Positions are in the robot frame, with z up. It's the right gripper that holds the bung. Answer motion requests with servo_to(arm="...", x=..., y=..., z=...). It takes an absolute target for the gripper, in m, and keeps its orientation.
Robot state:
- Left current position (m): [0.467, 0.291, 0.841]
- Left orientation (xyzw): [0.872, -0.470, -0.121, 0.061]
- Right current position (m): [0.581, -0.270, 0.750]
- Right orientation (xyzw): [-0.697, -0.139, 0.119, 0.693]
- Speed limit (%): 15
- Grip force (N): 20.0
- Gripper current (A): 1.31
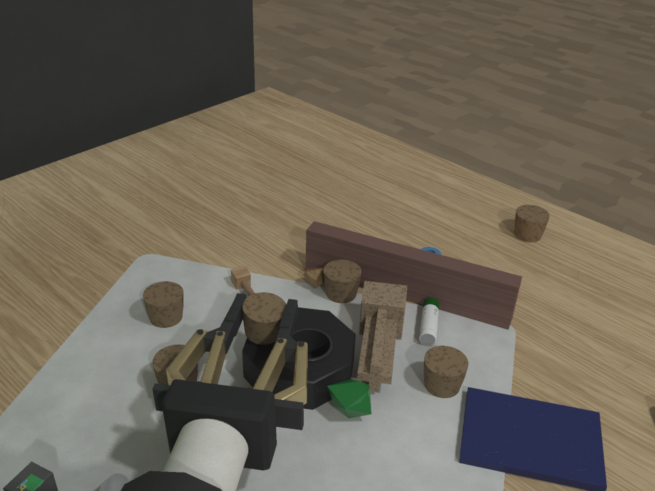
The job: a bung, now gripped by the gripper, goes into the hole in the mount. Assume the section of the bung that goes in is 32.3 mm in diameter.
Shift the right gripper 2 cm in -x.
servo_to(arm="right", x=0.561, y=-0.270, z=0.750)
